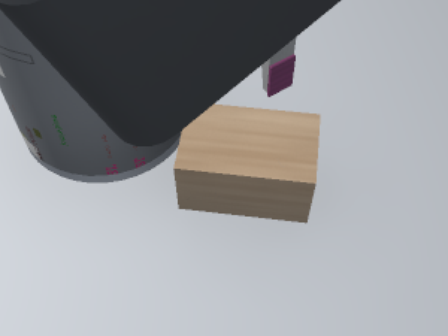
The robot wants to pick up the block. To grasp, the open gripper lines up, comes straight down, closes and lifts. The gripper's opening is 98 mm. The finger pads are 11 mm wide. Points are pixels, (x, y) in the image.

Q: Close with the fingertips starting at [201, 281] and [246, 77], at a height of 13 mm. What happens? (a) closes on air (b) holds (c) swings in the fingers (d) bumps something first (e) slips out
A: b
